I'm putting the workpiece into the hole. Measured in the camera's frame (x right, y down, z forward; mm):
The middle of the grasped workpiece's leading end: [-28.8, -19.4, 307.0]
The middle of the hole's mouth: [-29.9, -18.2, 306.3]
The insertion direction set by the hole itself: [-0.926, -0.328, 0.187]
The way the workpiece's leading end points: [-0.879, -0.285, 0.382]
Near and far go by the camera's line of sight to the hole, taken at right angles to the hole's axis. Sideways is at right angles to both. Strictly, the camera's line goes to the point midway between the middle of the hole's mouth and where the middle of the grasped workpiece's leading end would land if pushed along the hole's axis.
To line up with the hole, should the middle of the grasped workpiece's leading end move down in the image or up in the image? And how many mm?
down, 1.5 mm

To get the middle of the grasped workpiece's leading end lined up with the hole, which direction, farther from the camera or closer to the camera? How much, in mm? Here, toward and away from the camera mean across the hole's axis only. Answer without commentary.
closer, 0.9 mm

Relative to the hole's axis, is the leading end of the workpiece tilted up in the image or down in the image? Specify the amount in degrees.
down, 2°

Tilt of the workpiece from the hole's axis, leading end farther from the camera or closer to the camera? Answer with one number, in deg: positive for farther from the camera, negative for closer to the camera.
12
